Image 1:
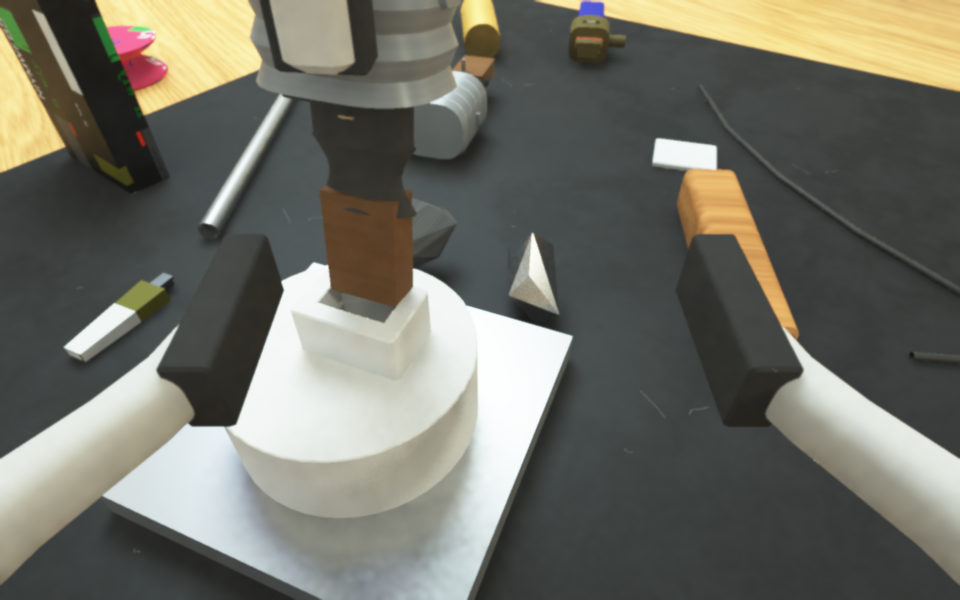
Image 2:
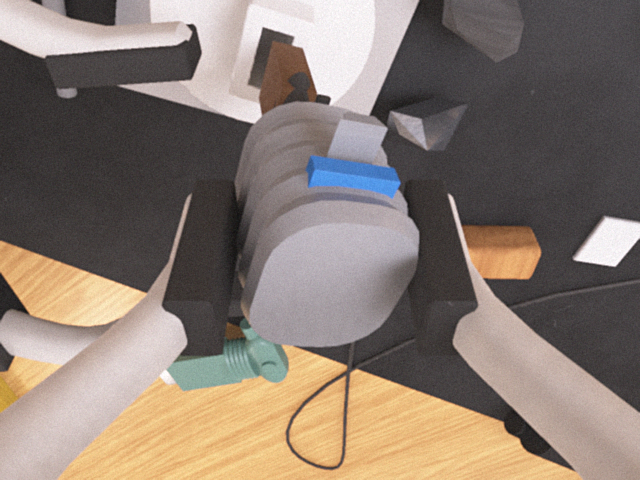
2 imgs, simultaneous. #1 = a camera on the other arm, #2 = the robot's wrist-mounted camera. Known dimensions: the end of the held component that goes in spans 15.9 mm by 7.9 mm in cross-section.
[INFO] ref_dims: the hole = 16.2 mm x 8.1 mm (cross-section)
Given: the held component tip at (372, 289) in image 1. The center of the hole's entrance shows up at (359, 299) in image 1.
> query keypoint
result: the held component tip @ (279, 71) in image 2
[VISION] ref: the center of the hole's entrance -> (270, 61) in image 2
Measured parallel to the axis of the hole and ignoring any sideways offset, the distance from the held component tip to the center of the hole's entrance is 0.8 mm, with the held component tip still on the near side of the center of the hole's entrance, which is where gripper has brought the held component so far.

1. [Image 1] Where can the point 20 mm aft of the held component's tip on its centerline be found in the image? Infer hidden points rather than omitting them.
(367, 205)
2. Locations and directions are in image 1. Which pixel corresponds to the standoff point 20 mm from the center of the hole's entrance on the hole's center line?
(344, 223)
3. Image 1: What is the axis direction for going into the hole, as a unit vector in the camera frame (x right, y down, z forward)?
[0.00, 0.73, 0.69]
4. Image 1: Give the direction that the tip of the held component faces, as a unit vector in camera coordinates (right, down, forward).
[-0.05, 0.83, 0.56]
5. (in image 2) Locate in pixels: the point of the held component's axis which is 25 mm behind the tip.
(292, 125)
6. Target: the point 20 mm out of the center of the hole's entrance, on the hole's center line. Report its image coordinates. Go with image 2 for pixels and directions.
(264, 99)
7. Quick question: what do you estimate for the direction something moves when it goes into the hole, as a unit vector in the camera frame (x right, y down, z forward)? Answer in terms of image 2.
[-0.01, -0.68, 0.73]
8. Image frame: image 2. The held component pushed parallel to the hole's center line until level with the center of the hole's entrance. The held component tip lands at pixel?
(280, 70)
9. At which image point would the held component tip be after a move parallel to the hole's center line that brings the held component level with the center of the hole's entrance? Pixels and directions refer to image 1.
(372, 292)
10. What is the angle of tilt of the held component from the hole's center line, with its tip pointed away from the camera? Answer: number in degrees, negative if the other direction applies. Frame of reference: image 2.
-1
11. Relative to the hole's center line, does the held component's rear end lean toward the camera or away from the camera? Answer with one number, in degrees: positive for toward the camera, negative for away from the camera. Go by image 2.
-1
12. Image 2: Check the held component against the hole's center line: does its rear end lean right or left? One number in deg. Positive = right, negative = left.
10
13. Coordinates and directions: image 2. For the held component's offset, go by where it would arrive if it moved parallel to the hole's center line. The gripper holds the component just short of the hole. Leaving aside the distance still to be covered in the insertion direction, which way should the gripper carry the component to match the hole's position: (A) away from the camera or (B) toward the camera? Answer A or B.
B
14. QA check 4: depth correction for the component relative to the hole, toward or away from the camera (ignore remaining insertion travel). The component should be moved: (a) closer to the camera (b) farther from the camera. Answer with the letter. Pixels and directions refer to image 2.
a
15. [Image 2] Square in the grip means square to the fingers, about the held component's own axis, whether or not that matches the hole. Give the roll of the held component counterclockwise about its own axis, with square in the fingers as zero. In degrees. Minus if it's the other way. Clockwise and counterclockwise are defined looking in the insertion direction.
-17
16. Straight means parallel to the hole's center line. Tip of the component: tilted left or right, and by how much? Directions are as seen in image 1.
Left by 5°
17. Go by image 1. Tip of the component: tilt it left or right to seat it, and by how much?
Right by 5°
